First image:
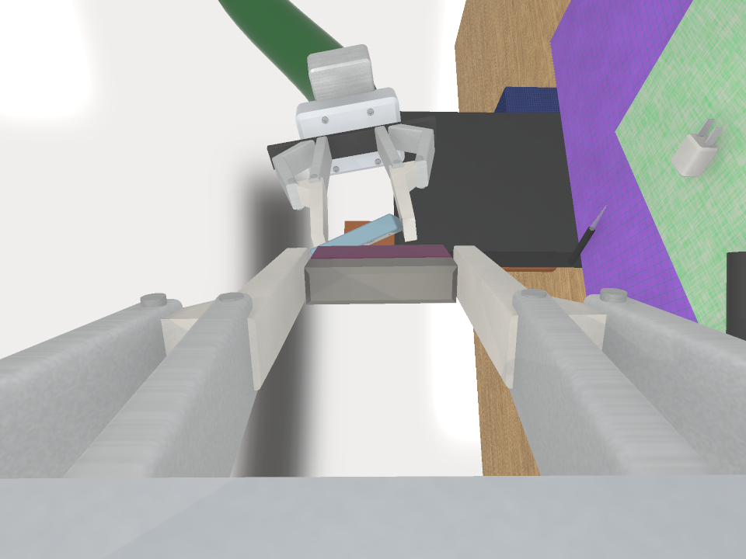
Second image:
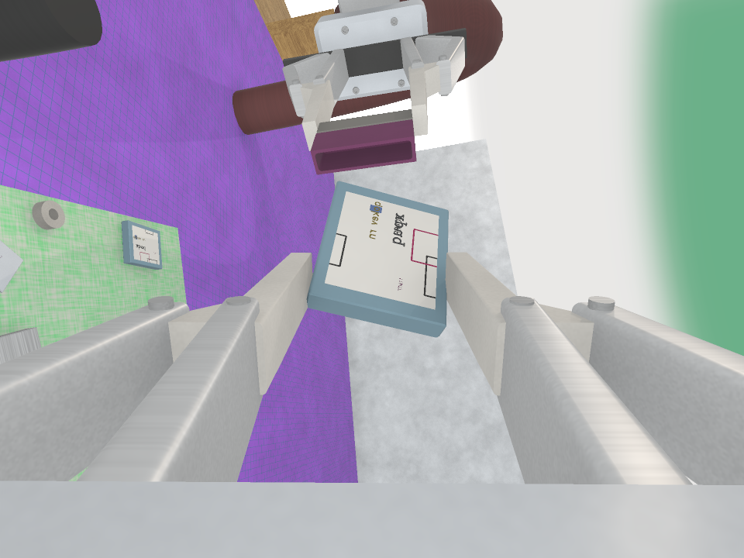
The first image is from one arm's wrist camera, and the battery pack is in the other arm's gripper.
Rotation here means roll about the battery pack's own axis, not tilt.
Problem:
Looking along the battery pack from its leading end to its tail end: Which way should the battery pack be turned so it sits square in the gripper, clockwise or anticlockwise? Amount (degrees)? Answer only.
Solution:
Clockwise, 14°
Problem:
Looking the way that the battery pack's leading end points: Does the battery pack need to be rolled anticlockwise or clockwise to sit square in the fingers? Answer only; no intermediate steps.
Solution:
Anticlockwise
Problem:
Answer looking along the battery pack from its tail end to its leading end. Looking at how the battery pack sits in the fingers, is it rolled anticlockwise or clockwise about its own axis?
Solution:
Clockwise
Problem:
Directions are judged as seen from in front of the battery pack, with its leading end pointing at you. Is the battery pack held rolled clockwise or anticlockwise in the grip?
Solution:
Anticlockwise
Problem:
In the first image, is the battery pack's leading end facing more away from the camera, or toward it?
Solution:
Toward
